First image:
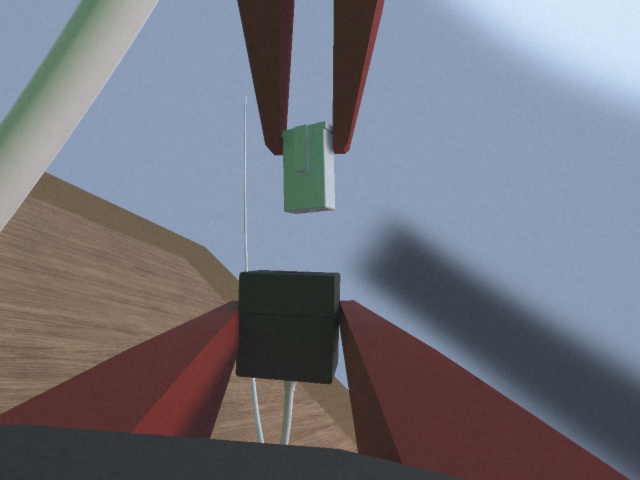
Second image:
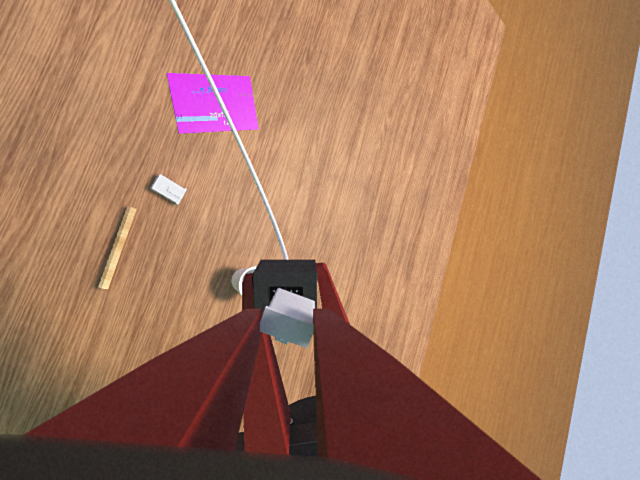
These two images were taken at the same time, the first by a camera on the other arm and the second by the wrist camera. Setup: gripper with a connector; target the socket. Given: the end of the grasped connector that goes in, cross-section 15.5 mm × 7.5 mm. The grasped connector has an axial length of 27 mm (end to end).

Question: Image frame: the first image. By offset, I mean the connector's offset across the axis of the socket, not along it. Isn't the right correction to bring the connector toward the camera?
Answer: Yes
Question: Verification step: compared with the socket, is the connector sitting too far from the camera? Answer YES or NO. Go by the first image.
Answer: YES
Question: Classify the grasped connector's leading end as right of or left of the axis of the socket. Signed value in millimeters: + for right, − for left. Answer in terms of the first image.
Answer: 5
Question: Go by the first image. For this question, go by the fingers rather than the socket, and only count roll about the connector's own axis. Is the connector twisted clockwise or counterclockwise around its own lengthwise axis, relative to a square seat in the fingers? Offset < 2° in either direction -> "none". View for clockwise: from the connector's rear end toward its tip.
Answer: Clockwise
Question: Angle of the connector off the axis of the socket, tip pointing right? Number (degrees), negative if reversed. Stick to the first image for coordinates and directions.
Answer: 3
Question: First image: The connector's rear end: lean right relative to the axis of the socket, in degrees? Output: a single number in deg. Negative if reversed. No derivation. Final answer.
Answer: -3
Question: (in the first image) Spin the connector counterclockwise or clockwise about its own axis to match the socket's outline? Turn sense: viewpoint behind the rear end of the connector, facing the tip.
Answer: Counterclockwise
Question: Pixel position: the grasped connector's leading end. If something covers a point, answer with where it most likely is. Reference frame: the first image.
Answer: (309, 210)
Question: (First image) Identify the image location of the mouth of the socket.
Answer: (293, 272)
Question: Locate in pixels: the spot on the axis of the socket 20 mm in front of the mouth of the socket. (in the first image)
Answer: (295, 209)
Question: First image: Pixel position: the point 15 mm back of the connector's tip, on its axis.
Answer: (308, 165)
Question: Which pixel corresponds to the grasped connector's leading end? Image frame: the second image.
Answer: (293, 303)
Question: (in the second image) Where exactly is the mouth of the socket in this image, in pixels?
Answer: (285, 295)
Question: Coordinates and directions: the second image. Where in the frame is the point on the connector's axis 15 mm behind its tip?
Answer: (289, 315)
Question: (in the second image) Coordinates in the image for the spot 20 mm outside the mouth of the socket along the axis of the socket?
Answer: (282, 309)
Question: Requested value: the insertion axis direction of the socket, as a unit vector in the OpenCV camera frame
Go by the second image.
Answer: [-0.02, -0.15, 0.99]
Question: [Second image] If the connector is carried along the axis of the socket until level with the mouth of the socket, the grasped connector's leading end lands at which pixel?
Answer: (294, 288)
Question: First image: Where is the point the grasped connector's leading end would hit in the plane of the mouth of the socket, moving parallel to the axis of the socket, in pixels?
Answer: (307, 272)
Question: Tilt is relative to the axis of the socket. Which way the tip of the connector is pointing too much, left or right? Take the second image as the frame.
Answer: It points too much to the right.
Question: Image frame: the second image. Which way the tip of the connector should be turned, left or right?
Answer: It should be turned to the left.
